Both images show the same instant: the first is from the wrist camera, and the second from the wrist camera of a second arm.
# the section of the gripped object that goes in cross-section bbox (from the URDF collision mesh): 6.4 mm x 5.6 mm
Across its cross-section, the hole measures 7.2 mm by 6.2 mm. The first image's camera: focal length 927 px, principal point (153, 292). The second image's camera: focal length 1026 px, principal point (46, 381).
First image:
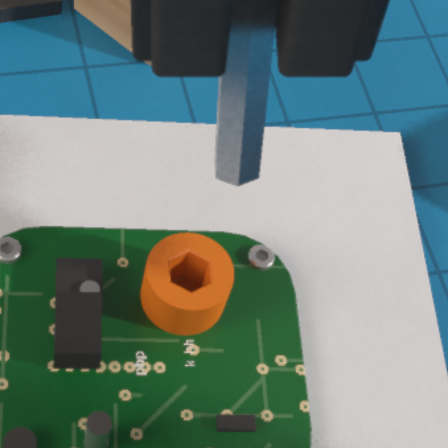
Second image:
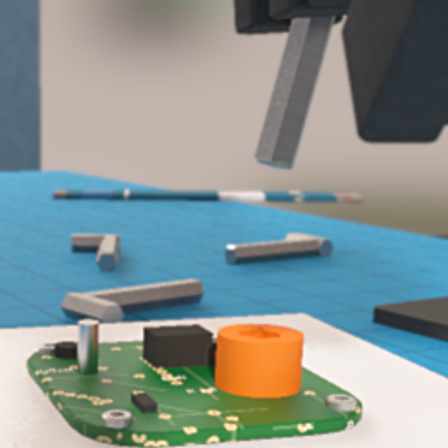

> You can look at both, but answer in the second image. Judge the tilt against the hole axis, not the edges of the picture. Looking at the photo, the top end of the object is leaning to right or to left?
right

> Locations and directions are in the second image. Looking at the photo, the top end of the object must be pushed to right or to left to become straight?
left

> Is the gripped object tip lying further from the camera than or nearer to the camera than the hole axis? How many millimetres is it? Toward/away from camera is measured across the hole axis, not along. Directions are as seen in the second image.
nearer, 2.1 mm

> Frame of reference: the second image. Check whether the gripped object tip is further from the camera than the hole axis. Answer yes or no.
no

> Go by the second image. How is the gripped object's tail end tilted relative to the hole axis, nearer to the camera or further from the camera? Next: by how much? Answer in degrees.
further, 12 degrees
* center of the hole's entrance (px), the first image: (190, 270)
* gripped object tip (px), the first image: (236, 172)
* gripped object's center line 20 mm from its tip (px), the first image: (247, 32)
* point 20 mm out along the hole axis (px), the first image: (211, 197)
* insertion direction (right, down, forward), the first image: [-0.11, 0.47, 0.87]
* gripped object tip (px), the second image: (273, 164)
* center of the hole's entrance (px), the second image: (260, 333)
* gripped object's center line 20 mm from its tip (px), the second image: (310, 32)
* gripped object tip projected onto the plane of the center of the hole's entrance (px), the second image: (262, 336)
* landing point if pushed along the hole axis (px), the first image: (203, 274)

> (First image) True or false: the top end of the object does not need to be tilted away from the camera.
True

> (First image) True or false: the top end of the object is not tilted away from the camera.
False

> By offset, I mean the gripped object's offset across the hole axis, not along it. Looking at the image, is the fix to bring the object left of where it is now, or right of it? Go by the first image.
The fix is to bring it left.

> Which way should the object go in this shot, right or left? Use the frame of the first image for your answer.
It should go left.
